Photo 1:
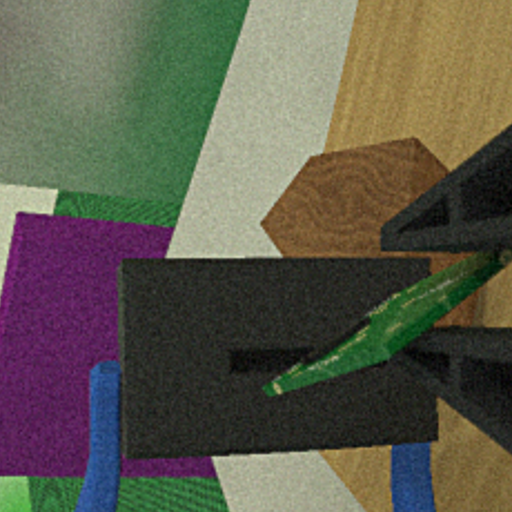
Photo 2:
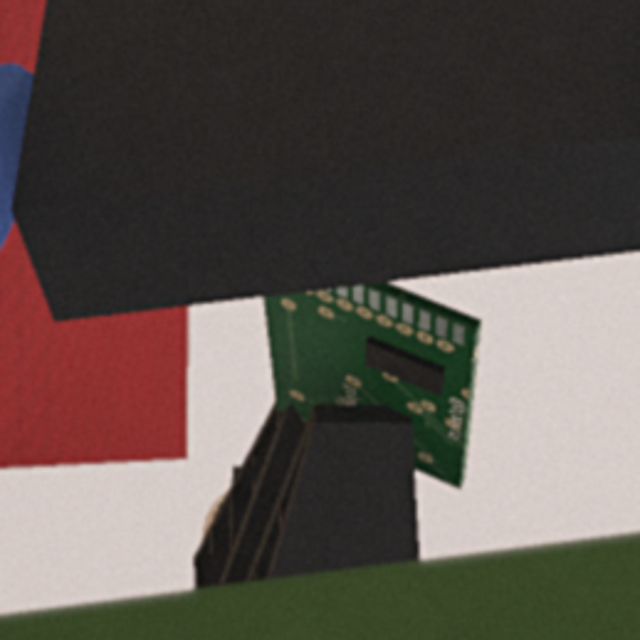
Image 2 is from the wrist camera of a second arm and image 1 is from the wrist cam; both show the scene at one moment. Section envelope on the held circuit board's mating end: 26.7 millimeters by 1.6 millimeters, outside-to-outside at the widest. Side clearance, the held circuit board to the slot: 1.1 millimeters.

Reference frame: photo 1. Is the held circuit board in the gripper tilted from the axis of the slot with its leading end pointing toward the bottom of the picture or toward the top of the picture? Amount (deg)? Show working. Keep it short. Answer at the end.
Leading end at (334,343)
30 mm back along its center line: (434,300)
If it were straight, that would be at (421,329)
The difference has a component of 26.9 px toward the top of the picture
At about 8.8 px/mm, that's 26.9 / 8.8 = 3.1 mm
Its back end leans asin(3.1 / 30) = 6° that way, so its leading end points toward the bottom of the picture
=> 6° down
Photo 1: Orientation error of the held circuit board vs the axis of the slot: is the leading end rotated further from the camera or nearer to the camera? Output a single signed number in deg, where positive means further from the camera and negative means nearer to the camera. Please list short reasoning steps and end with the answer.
Leading end at (334,343)
30 mm back along its center line: (434,300)
If it were straight, that would be at (421,329)
The difference has a component of 17.5 px further from the camera
At about 7.71 px/mm, that's 17.5 / 7.71 = 2.3 mm
Its back end leans asin(2.3 / 30) = 4° that way, so its leading end points nearer to the camera
=> -4
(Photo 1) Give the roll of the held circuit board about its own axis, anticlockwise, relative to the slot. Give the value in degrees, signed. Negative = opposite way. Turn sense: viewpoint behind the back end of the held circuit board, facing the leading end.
31
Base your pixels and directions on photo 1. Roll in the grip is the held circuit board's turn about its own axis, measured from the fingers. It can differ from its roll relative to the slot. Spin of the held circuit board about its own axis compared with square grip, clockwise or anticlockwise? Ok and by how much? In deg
31° anticlockwise
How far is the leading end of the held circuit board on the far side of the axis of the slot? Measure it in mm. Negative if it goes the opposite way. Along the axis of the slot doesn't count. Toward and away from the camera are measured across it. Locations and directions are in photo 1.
-2.4
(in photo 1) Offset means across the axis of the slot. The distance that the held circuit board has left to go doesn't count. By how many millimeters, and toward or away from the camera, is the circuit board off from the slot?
2.4 mm toward the camera.
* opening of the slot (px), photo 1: (312,358)
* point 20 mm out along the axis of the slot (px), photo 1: (352,354)
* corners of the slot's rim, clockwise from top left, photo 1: (230,350), (388,345), (388,366), (231,372)
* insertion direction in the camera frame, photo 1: [-0.10, 0.12, 0.99]
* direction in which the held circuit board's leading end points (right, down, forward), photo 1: [-0.16, 0.23, 0.96]
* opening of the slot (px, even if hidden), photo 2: (326,170)
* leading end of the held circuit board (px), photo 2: (366,279)
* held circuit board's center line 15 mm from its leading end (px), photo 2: (367,350)
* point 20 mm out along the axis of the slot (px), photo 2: (345,298)
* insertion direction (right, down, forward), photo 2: [-0.06, -0.74, -0.67]
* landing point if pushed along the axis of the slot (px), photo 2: (351,155)
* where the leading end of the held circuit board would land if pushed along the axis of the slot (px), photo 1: (297,349)
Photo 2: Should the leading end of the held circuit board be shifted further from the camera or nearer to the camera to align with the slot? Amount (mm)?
1.6 mm nearer
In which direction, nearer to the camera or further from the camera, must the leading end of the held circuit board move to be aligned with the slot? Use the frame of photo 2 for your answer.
nearer
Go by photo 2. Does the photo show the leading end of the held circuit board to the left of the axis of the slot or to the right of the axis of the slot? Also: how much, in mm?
2.6 mm right
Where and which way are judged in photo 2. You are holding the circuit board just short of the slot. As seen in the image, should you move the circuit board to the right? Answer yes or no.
No
